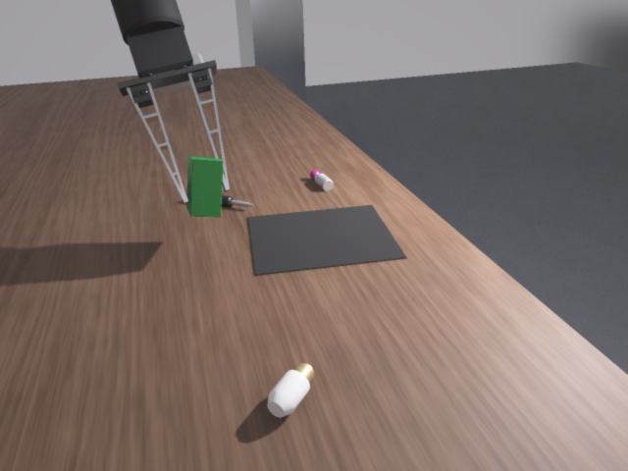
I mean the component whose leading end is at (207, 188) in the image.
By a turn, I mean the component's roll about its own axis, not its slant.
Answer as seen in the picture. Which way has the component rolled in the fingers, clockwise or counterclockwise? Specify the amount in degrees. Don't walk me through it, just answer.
Clockwise, 19°

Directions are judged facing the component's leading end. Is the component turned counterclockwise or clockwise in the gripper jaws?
Clockwise

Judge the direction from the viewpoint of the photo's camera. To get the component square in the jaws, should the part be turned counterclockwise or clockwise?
Counterclockwise
